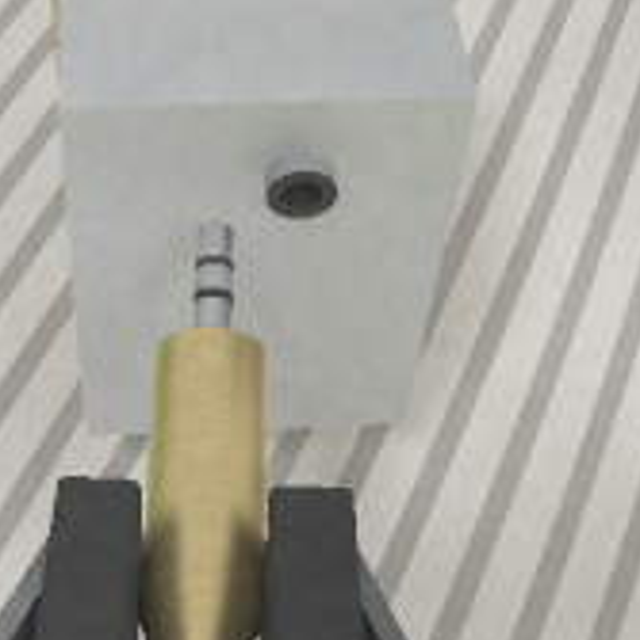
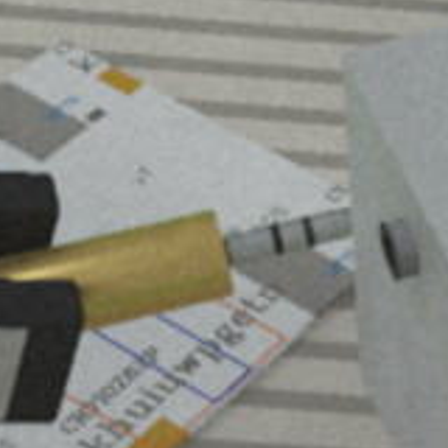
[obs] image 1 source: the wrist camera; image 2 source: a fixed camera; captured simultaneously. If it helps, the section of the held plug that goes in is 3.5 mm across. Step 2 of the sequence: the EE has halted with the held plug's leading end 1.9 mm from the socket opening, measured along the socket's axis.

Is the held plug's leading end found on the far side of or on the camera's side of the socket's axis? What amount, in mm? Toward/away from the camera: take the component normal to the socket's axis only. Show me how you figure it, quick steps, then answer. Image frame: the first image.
The first image: leading end at (216, 228), socket at (301, 195)
The second image: leading end at (350, 221), socket at (389, 251)
Let g be the gap along the axis, d the offset away from the first image's camera, and s the offset to the right in the first image
s ≈ -8.2 mm
In the first image it looks 2.1 mm out along the axis: 0.76 g + 0.65 d + 0.03 s = 2.1
In the second image it looks -4.4 mm across the axis (down is positive): 0.76 d + 0.65 s = -4.4
Solving: g = 2.0 mm, d = 1.2 mm
Answer: far side, 1.2 mm
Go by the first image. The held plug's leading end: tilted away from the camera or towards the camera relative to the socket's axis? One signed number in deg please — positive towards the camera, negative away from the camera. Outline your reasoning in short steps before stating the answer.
Leading end at (216, 228)
30 mm back along its center line: (204, 524)
If it were straight, that would be at (239, 515)
The difference has a component of 7.5 px away from the camera
At about 5.81 px/mm, that's 7.5 / 5.81 = 1.3 mm
Its rear end leans asin(1.3 / 30) = 2° that way, so its leading end points towards the camera
Answer: 2
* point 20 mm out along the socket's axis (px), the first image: (325, 374)
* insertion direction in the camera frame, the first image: [-0.07, -0.76, 0.65]
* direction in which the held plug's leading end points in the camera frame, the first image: [0.03, -0.79, 0.61]
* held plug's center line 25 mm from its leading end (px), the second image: (121, 276)
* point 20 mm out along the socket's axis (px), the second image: (208, 302)
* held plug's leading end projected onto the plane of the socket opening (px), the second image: (366, 217)
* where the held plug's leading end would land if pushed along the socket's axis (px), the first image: (215, 213)
